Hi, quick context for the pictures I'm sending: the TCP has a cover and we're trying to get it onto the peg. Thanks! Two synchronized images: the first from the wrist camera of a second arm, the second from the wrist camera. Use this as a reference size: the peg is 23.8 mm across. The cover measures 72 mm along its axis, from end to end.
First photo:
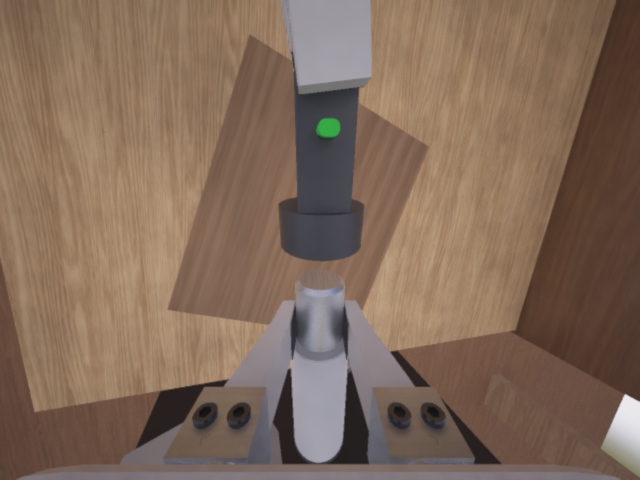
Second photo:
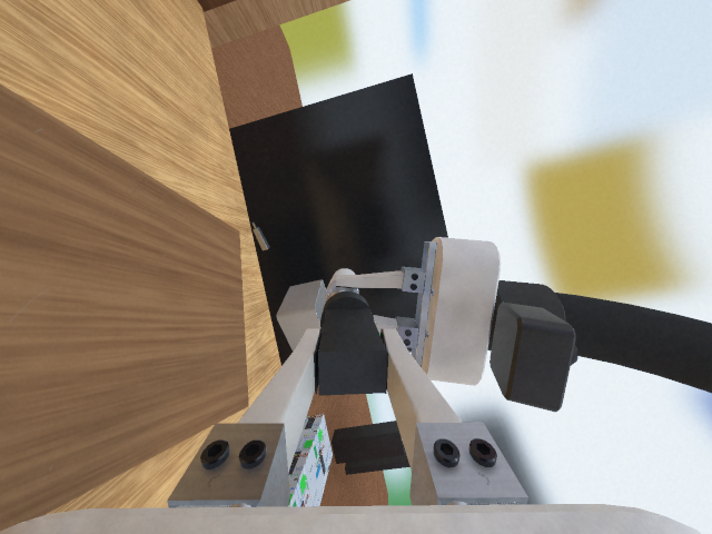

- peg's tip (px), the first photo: (319, 278)
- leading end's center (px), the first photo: (320, 242)
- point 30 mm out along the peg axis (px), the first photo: (320, 216)
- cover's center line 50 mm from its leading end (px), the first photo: (322, 104)
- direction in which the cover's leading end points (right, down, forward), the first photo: [-0.01, 0.92, 0.38]
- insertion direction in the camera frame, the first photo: [-0.01, 0.94, 0.33]
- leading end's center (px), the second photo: (346, 314)
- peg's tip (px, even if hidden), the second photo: (340, 306)
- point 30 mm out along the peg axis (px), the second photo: (337, 319)
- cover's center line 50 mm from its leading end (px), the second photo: (350, 347)
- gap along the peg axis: 20.1 mm
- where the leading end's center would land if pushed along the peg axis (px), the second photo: (347, 306)
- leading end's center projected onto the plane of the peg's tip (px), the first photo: (320, 284)

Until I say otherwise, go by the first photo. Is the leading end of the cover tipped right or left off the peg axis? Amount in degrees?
0°

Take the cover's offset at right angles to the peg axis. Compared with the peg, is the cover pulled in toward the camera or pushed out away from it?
Pulled in

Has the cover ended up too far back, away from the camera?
No

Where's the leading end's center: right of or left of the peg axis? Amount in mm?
right, 0.3 mm

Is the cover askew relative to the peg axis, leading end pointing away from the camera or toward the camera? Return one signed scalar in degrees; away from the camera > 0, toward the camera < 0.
3

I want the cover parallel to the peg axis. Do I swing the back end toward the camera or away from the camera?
away
